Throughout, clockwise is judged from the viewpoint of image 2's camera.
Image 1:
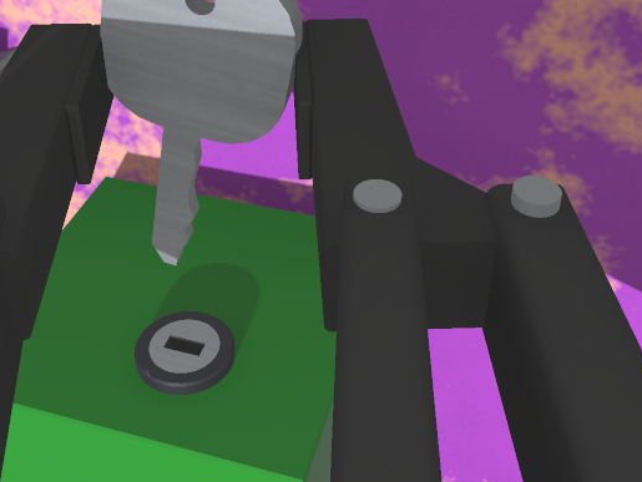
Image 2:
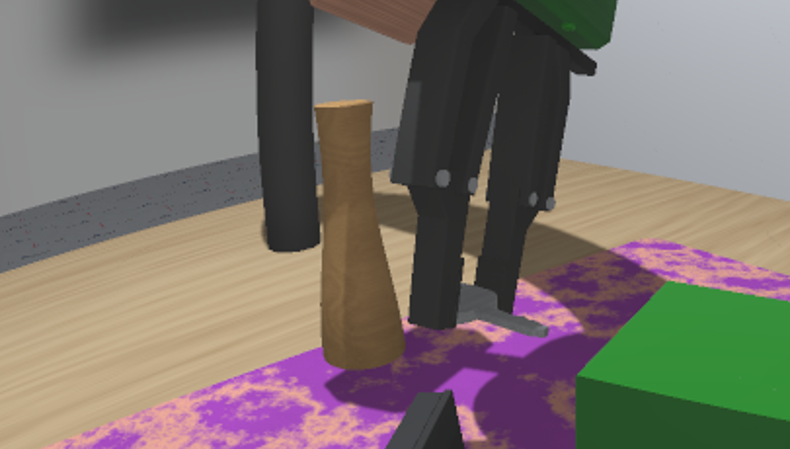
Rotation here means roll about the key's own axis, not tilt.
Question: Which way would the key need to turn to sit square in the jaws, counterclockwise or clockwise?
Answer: Clockwise
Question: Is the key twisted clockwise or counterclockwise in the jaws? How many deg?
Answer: Counterclockwise, 16.5°
